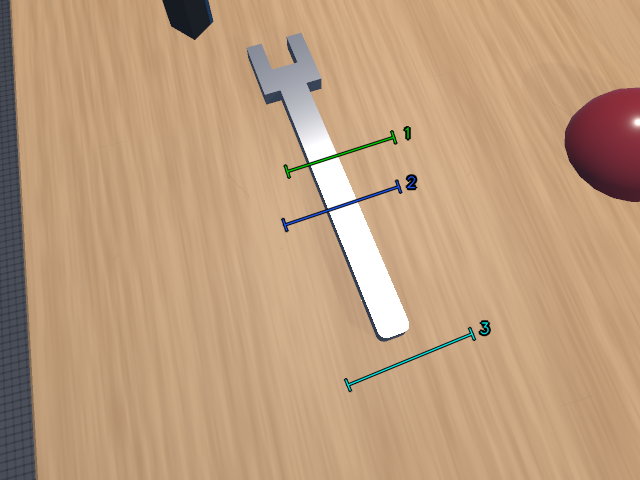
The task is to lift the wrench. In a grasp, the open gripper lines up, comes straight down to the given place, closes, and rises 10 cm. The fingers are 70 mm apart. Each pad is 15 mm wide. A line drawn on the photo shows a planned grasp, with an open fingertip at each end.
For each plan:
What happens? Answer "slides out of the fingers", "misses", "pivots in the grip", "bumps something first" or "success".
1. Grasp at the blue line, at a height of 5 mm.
success
